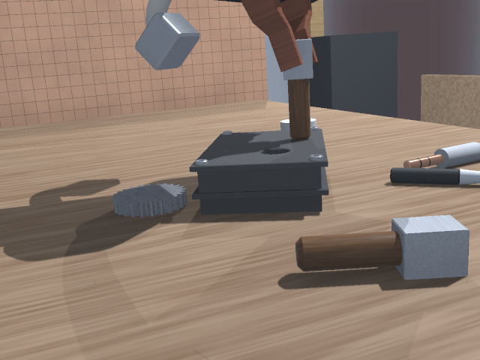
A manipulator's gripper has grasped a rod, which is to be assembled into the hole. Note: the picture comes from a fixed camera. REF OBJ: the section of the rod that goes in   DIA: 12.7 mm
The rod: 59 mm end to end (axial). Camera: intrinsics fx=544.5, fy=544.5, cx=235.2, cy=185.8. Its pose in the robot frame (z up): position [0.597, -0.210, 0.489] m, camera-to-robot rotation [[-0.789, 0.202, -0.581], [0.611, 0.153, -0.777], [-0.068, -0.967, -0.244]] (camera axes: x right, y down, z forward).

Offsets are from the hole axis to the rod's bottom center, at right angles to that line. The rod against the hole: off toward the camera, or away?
away

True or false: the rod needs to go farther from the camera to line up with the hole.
False

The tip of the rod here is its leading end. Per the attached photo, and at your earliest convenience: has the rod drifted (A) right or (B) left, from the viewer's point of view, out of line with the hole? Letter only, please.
A

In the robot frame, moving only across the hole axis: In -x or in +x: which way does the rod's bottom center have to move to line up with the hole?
+x

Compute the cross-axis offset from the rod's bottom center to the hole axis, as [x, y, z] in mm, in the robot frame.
[35.0, 15.6, 0.0]

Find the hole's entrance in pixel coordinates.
(274, 151)

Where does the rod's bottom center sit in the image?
(300, 138)

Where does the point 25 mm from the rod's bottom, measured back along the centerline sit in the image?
(298, 97)

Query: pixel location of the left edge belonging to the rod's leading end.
(293, 139)

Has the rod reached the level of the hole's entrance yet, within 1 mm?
yes

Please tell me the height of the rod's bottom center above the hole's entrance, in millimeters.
0.1

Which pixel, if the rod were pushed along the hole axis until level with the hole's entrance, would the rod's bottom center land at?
(300, 139)
